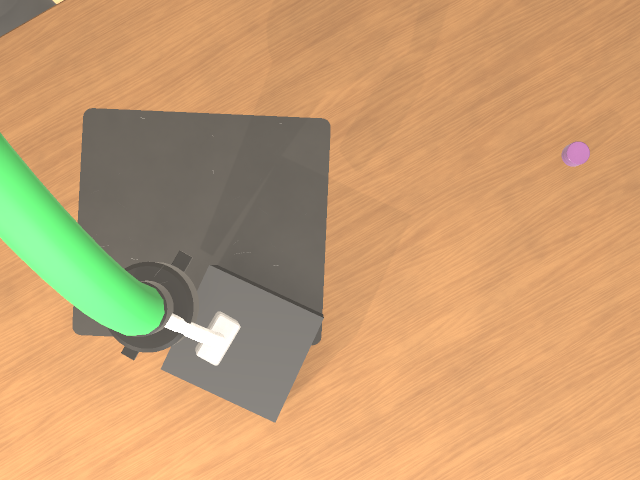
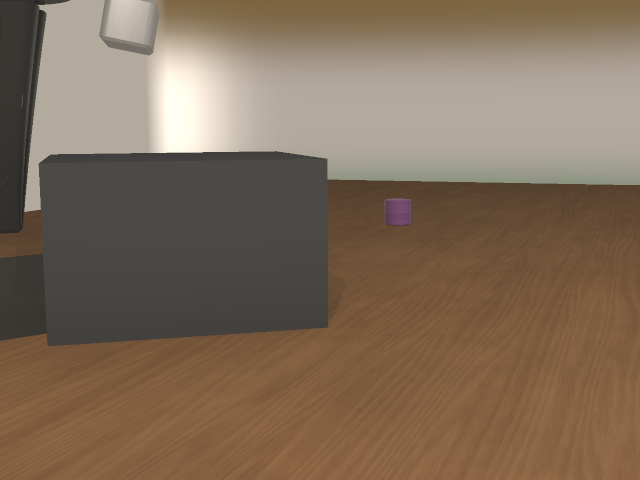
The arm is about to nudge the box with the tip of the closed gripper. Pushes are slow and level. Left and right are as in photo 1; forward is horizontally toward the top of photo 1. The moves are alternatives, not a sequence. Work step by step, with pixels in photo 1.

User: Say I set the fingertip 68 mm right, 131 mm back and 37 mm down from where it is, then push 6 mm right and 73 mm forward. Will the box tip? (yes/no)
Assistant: Center of mass: (245, 340)
Path: (241, 418) to (247, 351)
The push is 7 mm up, and the edge of the base is 64 mm past the center of mass.
Tipping takes table friction over about 9.1, and most tables have less.
Answer: no

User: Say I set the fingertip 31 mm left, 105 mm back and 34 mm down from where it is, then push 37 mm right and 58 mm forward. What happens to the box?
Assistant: Center of mass: (245, 340)
Path: (150, 395) to (184, 342)
Looking along the push, its line passes 56 mm left of the center of mass.
Pushing on the left turns it clockwise.
Answer: It slides, and turns clockwise by about 20° (seen from above).

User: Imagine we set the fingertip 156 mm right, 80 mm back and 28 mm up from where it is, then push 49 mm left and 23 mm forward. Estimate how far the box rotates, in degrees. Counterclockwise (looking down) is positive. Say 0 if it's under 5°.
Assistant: Center of mass: (245, 340)
Path: (320, 379) to (272, 357)
The line of the push goes through the center of mass.
That leaves almost no lever to turn it.
Answer: 0

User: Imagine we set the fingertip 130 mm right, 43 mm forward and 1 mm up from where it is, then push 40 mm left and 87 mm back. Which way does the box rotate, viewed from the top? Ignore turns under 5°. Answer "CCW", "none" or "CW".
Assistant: Center of mass: (245, 340)
Path: (296, 261) to (258, 342)
Looking along the push, its line passes 14 mm left of the center of mass.
Pushing on the left turns it clockwise.
Answer: CW

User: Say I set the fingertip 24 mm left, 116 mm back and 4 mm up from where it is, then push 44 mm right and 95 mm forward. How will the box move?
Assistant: Center of mass: (245, 340)
Path: (151, 410) to (193, 320)
Looking along the push, its line passes 59 mm left of the center of mass.
Pushing on the left turns it clockwise.
Answer: It slides, and turns clockwise by about 35° (seen from above).
